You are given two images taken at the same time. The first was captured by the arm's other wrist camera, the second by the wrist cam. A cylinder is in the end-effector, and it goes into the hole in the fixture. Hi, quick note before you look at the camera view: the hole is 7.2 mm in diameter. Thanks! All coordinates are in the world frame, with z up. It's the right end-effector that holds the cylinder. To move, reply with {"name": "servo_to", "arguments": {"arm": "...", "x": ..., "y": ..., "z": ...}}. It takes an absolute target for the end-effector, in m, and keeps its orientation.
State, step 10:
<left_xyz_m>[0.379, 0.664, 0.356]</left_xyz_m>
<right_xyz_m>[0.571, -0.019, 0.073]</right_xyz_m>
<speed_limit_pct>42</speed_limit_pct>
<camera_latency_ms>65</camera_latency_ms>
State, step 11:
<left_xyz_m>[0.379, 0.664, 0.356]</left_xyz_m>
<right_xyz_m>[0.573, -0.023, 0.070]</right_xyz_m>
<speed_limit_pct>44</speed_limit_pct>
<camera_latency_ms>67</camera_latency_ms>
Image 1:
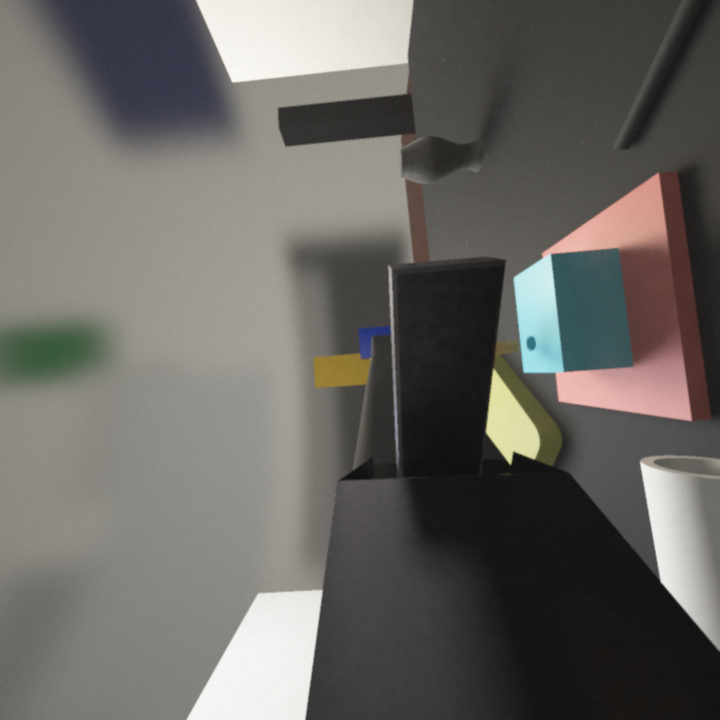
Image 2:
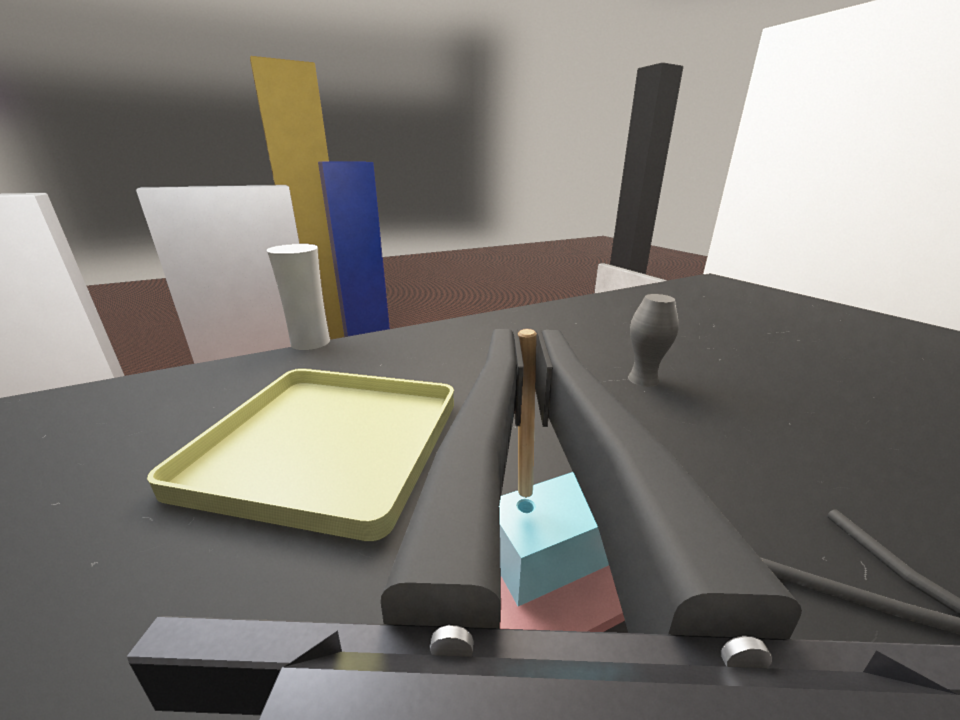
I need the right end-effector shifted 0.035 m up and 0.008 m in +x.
{"name": "servo_to", "arguments": {"arm": "right", "x": 0.581, "y": -0.023, "z": 0.105}}
